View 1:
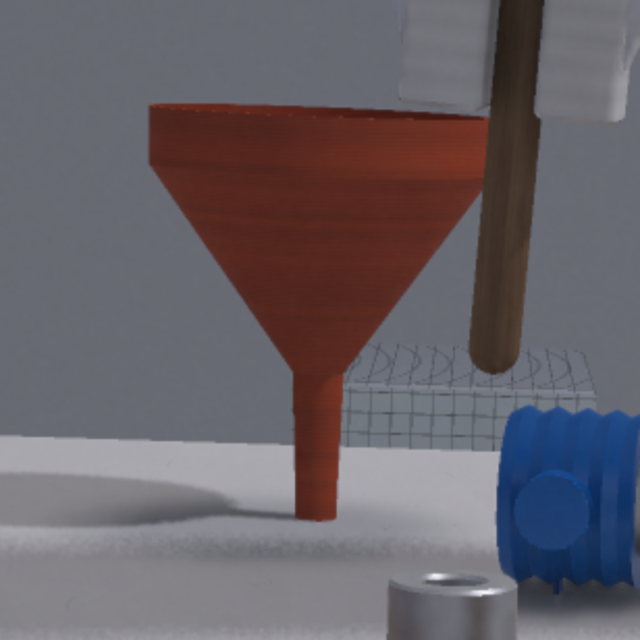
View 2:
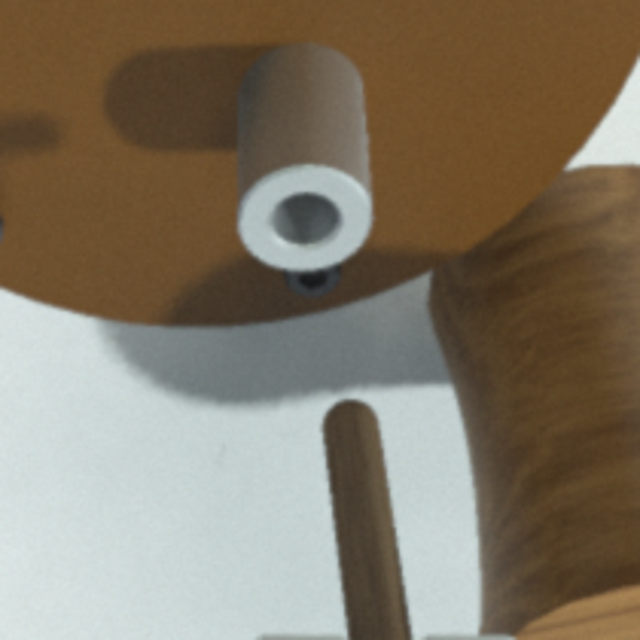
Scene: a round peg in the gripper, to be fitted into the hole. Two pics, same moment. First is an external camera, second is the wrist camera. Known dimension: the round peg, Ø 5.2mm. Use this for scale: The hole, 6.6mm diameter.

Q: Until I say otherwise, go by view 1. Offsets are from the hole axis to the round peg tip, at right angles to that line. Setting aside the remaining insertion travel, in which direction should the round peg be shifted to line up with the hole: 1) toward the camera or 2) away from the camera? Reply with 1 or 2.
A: 2
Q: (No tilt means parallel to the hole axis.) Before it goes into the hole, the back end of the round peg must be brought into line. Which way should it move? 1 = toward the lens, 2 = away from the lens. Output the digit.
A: 2
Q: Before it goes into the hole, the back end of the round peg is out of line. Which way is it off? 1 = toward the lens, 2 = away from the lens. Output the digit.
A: 1
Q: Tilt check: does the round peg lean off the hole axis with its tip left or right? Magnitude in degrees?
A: Left, 4 degrees
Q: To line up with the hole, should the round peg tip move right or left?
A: Left
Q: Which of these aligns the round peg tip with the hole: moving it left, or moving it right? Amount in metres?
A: Left, 0.0033 m
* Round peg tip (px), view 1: [491, 373]
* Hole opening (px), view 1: [453, 579]
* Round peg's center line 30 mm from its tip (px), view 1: [519, 75]
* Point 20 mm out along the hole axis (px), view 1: [458, 388]
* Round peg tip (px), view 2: [347, 406]
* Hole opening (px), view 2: [304, 222]
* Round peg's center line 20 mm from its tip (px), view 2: [372, 583]
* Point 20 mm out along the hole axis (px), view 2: [309, 364]
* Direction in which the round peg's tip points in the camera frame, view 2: [0.00, -0.79, 0.61]
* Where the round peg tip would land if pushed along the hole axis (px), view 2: [338, 248]
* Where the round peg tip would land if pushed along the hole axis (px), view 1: [485, 587]
